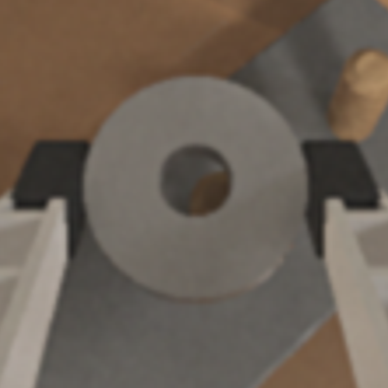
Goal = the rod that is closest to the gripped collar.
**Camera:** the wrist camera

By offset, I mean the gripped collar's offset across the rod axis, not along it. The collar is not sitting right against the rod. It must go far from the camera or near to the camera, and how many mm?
Far from the camera, by 1.0 mm.
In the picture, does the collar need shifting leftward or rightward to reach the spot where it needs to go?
It needs shifting rightward.
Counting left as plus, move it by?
-4.2 mm
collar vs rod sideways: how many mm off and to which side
4.2 mm, left
